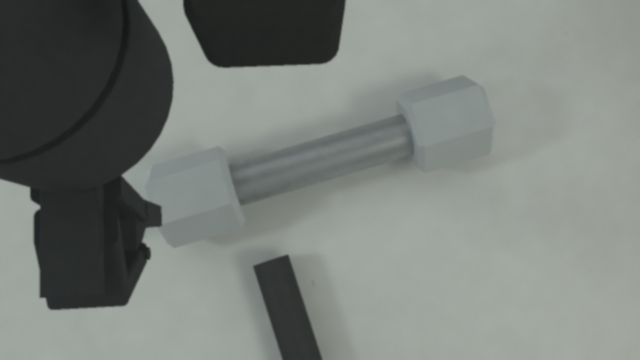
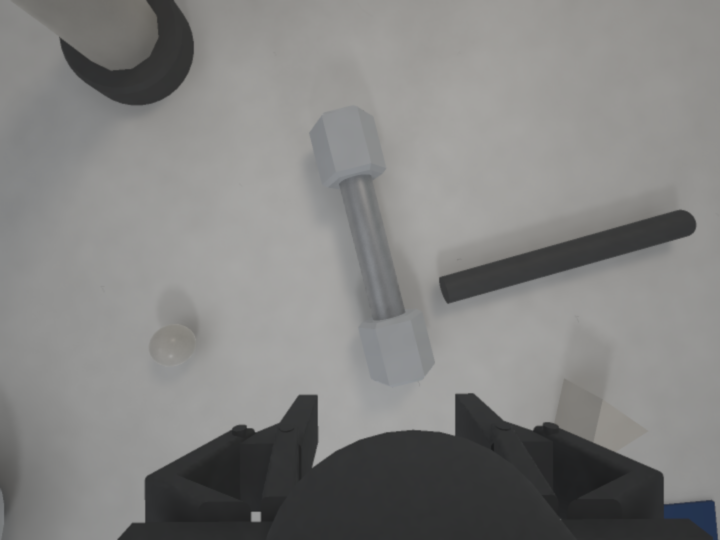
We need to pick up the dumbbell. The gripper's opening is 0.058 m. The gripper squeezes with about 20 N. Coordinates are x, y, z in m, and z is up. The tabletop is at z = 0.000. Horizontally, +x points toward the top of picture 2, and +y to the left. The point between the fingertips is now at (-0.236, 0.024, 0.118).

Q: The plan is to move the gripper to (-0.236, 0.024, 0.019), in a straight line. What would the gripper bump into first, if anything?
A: The dumbbell

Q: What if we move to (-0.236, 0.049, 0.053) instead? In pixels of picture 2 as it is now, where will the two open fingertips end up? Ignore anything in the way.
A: (291, 370) and (384, 370)

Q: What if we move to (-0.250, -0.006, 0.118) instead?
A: (388, 450) and (525, 449)

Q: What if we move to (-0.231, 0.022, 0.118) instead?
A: (323, 405) and (460, 404)

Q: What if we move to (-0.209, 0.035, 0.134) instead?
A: (281, 366) and (437, 365)

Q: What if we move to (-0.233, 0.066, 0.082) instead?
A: (249, 382) and (357, 381)

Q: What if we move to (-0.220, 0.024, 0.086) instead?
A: (325, 360) and (437, 359)

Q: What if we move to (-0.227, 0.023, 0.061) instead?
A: (332, 359) and (429, 358)
